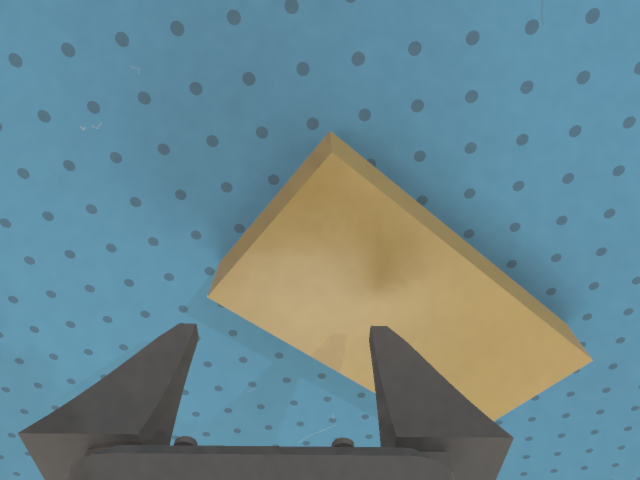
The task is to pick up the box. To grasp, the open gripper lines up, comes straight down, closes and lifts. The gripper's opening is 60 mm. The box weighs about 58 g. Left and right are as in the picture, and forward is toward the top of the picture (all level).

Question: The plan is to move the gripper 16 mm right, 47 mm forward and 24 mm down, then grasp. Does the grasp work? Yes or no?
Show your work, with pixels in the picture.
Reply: Open fingertips: (241, 176) and (417, 180)
Their height above the table: 13 mm
Way in: clear.
The fingers overlap it by 10 mm from their tips.
They meet a corner or a slope.
That's too steep for friction to hold.
Answer: No

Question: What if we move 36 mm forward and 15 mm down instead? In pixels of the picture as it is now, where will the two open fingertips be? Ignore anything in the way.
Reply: (192, 218) and (371, 221)

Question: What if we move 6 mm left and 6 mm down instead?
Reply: (183, 318) and (350, 320)
